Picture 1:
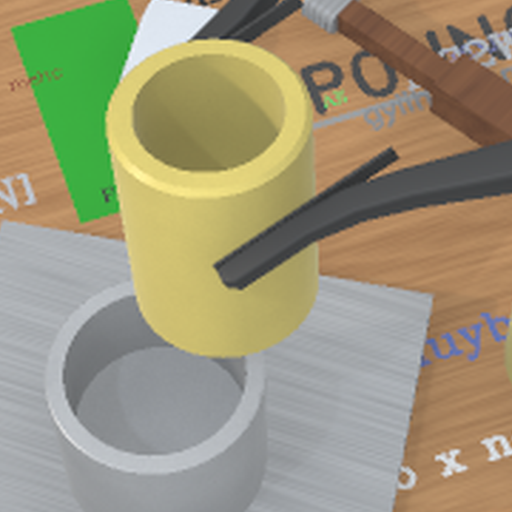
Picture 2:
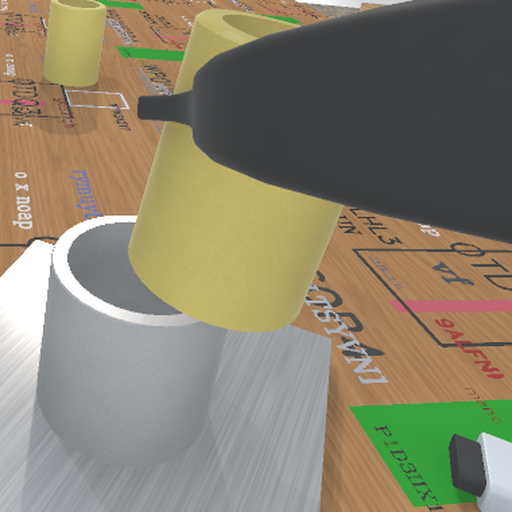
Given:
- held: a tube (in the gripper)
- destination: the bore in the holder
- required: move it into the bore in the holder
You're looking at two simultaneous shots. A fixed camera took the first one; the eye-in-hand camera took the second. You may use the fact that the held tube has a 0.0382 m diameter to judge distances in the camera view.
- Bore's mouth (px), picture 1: [154, 372]
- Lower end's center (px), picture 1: [226, 280]
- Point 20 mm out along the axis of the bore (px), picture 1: [148, 326]
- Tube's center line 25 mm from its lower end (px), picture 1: [218, 206]
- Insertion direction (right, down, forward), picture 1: [0.01, 0.44, 0.90]
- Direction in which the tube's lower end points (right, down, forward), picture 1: [0.05, 0.53, 0.85]
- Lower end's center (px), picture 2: [213, 270]
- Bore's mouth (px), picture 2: [144, 263]
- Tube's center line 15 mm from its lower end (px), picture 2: [234, 211]
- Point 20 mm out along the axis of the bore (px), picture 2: [157, 192]
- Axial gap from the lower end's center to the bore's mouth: 11.9 mm
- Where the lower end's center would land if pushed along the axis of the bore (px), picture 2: [203, 315]
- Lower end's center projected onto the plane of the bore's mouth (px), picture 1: [228, 308]
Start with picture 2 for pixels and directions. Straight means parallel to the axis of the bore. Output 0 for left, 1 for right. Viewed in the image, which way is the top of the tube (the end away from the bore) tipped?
1
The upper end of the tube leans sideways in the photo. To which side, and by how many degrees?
Right, 5.9°
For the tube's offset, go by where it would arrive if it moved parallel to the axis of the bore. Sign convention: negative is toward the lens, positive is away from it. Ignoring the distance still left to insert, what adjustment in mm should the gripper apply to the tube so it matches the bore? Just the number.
14.5
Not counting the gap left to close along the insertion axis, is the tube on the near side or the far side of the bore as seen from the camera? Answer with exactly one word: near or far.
near
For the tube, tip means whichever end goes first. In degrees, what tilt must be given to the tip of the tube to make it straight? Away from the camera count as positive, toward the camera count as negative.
+2.4°
